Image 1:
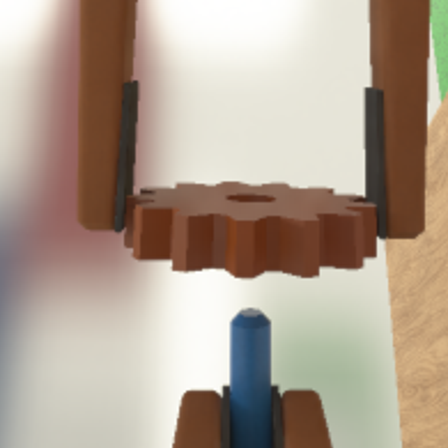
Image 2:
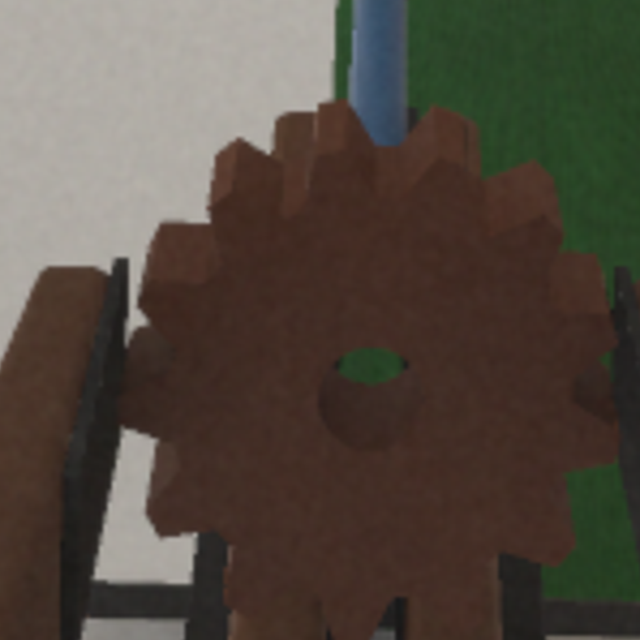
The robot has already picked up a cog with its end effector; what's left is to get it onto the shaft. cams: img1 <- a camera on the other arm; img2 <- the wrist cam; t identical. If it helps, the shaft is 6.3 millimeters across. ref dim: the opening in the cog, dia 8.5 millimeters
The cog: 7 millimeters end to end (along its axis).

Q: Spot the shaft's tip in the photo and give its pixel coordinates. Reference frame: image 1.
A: (250, 312)
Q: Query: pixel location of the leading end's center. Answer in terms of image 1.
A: (250, 247)
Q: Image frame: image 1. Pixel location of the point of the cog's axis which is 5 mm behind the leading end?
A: (250, 213)
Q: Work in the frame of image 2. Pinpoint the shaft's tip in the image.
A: (371, 307)
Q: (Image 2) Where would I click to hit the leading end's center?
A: (370, 334)
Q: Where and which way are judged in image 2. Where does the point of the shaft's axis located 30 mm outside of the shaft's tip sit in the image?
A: (362, 617)
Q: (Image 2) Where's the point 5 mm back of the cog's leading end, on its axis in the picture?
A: (371, 378)
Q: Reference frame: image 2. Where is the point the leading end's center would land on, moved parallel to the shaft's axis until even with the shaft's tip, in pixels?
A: (372, 265)
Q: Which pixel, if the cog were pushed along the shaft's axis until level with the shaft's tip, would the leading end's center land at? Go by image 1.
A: (250, 304)
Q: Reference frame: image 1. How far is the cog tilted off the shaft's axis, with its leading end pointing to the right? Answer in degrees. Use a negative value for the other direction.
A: -1
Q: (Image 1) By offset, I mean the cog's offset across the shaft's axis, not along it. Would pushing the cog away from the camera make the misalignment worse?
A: Yes
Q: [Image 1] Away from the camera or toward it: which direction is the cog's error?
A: Away from the camera.
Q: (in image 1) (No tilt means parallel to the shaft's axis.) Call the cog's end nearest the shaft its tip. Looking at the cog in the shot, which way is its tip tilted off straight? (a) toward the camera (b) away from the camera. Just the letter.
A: a
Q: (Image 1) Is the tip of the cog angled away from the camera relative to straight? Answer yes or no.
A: no
